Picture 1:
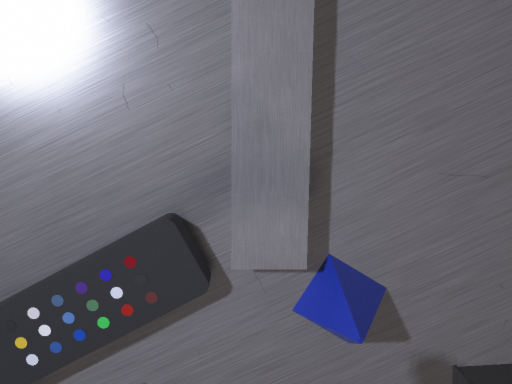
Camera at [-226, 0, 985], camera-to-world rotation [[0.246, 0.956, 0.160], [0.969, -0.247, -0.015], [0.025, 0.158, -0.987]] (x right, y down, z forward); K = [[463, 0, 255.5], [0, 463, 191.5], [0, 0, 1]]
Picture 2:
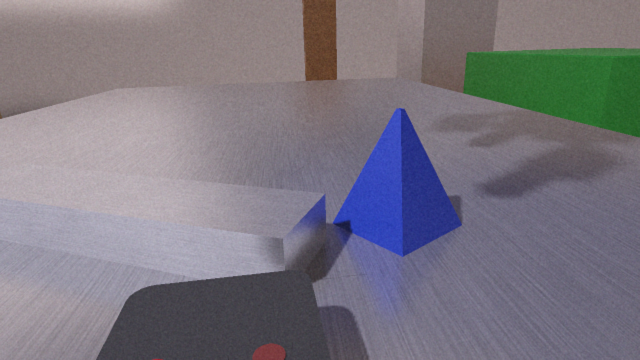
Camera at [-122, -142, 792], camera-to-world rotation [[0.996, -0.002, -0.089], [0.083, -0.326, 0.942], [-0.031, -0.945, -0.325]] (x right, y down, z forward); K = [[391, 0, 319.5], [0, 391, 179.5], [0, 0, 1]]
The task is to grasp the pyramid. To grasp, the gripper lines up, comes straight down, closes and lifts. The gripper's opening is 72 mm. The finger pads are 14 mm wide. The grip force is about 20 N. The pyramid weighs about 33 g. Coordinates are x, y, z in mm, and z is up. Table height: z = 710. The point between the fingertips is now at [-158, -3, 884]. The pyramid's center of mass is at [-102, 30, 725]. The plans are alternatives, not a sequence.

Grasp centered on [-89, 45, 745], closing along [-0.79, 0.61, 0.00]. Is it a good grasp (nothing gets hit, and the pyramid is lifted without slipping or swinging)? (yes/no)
no

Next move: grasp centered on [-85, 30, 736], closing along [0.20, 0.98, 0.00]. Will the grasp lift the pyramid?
No.

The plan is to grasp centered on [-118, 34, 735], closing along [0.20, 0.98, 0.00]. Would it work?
No.

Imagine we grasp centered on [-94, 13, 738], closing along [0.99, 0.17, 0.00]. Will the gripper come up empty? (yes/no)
yes

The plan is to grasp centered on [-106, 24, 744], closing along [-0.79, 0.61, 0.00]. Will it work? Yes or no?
Yes

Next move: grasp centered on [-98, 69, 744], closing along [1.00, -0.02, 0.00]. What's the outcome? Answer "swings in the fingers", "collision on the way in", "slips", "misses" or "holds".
misses

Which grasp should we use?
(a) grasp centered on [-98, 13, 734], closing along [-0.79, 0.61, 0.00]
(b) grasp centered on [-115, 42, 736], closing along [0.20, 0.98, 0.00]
(a)
